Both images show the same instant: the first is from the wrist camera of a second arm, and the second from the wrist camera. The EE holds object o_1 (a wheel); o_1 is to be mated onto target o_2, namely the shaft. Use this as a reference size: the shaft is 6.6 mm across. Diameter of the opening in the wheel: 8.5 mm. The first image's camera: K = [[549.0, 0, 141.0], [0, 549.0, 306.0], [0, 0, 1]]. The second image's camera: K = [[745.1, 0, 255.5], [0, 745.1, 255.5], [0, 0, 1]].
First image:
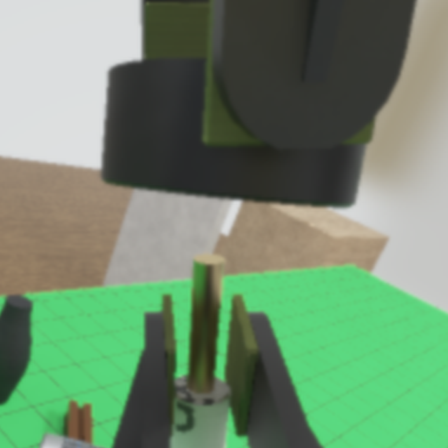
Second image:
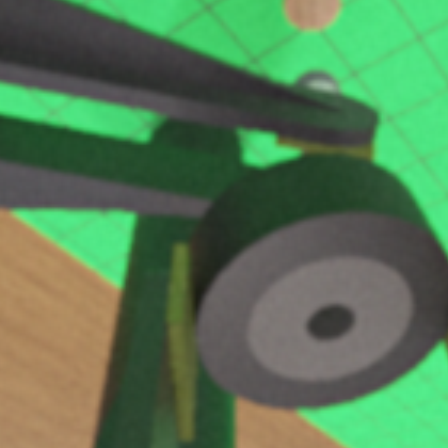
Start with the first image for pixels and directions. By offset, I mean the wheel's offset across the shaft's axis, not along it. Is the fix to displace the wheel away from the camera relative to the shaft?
Yes
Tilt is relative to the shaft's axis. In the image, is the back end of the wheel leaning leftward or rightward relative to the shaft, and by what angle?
Rightward, 3°
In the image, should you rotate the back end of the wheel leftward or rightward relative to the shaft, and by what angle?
Leftward, 3°
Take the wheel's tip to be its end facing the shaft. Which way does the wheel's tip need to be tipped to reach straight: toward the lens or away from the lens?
Away from the lens, by 9°.
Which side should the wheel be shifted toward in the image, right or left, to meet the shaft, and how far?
Left, 2.0 mm
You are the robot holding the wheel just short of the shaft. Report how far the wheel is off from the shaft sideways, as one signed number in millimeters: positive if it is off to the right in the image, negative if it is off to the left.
+2.0 mm
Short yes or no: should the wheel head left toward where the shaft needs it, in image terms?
Yes
